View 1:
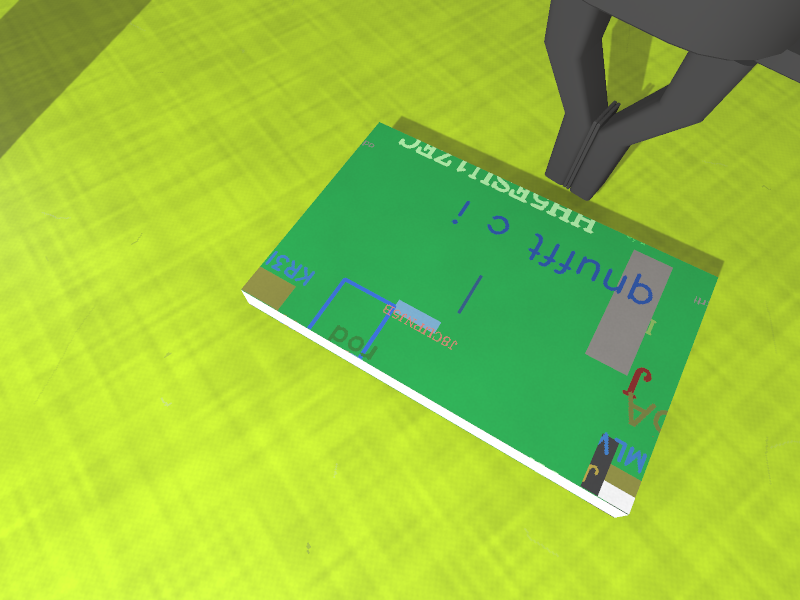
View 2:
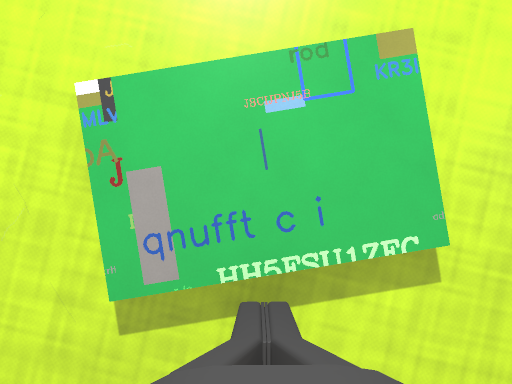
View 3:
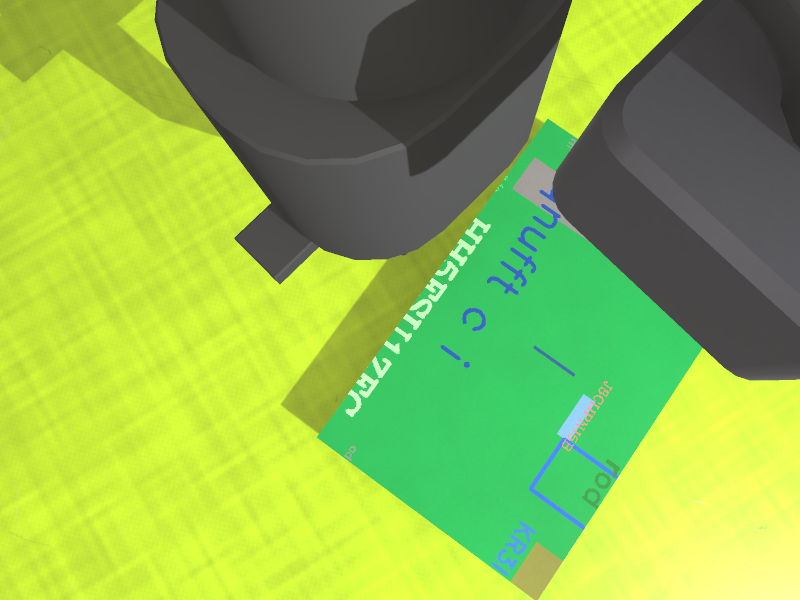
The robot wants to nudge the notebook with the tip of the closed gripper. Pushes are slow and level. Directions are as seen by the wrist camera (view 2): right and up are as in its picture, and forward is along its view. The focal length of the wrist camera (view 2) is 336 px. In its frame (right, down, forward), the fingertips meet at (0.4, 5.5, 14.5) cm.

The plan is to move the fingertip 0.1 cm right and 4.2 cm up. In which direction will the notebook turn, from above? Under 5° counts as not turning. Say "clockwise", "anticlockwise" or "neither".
neither

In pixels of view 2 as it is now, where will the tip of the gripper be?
(266, 222)
